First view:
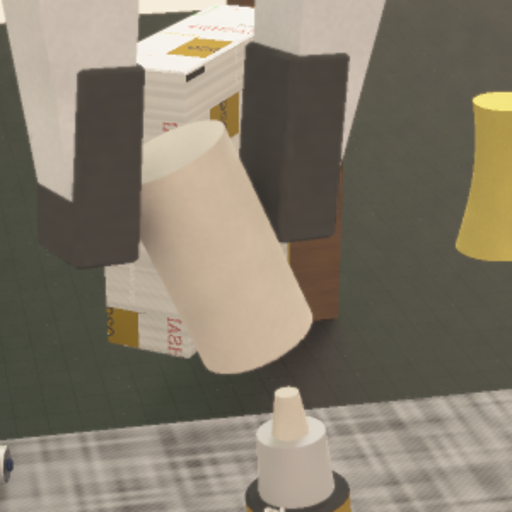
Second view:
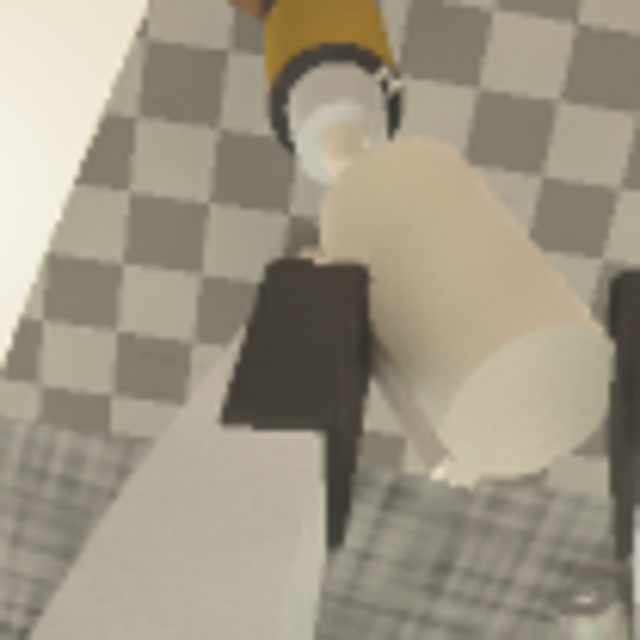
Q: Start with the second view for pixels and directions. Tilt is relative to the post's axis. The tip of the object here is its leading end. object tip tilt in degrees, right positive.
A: -15
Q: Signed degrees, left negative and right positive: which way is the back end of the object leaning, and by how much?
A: +15°
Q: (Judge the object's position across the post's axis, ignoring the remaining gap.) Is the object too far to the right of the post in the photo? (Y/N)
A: Y
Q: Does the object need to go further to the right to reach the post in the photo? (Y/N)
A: N
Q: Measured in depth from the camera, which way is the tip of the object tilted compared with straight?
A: Toward the camera
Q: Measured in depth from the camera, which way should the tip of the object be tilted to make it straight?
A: Away from the camera
